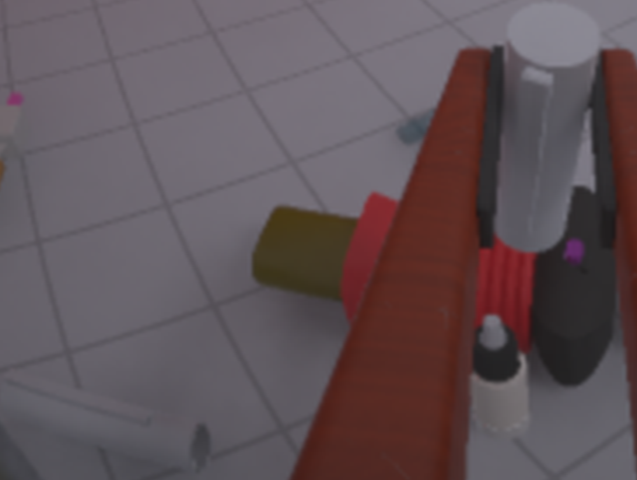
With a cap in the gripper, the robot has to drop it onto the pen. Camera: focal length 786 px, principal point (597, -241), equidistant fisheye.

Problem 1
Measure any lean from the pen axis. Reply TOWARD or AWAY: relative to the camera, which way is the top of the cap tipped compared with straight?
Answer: TOWARD
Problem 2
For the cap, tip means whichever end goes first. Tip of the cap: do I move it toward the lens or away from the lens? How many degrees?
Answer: Toward the lens, 11°
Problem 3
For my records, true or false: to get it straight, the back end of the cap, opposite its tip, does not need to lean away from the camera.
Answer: False
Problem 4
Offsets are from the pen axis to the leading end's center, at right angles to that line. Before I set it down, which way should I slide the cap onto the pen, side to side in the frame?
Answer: Left
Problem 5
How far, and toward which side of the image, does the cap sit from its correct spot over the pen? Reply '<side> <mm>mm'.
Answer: right 8.9mm
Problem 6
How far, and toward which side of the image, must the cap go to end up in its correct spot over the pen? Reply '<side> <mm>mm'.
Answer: left 8.9mm
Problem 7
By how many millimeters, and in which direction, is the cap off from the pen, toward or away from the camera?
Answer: 5.6 mm away from the camera
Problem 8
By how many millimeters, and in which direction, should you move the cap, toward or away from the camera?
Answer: 5.6 mm toward the camera
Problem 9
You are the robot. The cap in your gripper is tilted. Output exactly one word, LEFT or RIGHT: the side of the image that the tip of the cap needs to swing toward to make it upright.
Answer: RIGHT
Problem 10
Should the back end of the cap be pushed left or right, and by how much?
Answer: Left, 4°
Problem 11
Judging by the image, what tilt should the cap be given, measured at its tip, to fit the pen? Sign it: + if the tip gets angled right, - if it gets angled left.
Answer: 4°
